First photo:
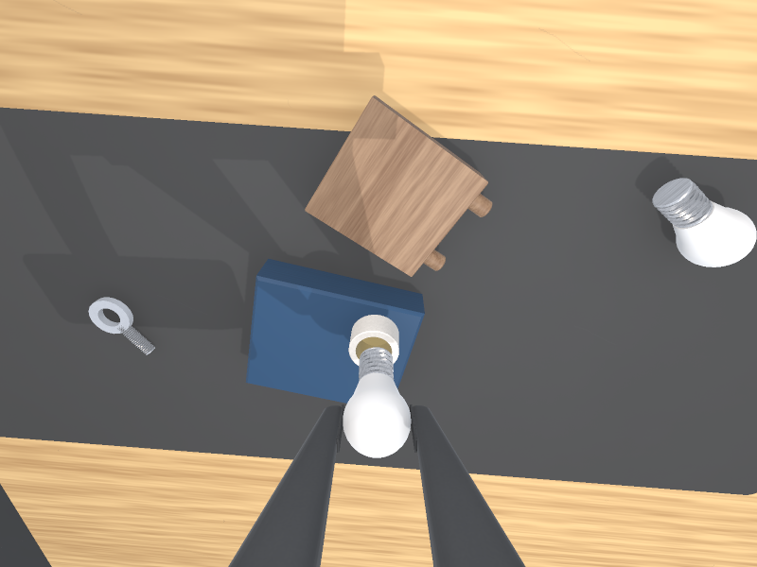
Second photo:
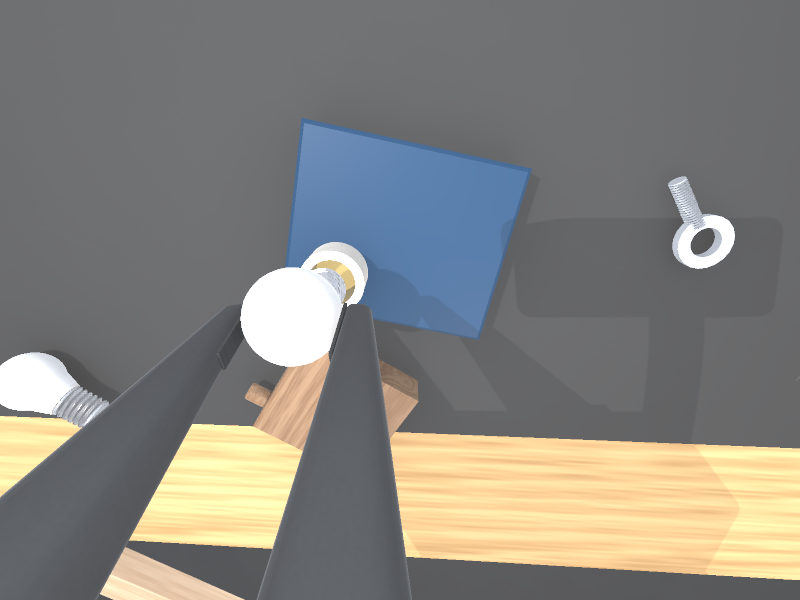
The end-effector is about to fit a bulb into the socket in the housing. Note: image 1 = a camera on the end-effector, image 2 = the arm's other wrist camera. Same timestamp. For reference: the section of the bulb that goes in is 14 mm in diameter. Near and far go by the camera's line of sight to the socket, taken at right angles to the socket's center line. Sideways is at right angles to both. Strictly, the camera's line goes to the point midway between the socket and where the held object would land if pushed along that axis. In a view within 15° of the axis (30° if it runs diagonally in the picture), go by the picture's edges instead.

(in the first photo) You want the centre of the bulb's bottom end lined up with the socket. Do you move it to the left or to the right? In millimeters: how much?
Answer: 1.1 mm left

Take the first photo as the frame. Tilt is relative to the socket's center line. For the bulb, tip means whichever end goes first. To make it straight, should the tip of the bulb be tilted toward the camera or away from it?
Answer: The tip should be tilted 6° away from the camera.

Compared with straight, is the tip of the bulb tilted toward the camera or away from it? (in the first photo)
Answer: The tip is tilted 6° toward the camera.

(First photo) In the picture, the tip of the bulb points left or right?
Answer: left

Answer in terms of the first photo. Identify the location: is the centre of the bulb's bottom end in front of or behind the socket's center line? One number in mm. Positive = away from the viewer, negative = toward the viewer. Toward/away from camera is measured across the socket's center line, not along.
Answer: -0.3

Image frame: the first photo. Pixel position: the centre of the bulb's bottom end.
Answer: [375, 358]

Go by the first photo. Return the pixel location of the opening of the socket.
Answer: [373, 351]

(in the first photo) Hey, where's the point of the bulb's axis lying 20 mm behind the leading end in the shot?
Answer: [376, 398]

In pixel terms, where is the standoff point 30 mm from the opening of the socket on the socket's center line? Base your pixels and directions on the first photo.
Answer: [369, 406]

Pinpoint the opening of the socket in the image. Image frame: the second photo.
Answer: [331, 283]

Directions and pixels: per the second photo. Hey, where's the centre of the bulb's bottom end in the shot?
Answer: [325, 288]

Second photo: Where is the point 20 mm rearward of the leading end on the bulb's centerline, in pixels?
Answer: [305, 306]

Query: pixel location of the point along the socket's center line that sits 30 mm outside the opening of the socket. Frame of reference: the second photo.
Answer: [309, 322]

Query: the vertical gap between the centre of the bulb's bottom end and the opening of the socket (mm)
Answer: 4.4

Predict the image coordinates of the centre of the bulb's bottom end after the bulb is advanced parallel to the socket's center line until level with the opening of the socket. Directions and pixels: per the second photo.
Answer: [327, 284]

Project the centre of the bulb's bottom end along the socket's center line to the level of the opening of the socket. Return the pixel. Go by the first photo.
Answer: [376, 351]

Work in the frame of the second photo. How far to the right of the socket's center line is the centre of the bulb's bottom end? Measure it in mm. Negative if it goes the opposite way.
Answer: -0.8

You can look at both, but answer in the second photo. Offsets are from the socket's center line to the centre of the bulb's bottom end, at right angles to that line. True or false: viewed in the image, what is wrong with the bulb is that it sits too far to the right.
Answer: False

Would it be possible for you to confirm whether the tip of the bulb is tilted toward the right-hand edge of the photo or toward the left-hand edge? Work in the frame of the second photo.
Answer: It is tilted toward the right-hand edge.

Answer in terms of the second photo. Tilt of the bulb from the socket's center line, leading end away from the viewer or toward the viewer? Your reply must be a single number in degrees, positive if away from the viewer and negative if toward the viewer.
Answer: +4

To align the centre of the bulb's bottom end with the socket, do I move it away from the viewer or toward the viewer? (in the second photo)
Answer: toward
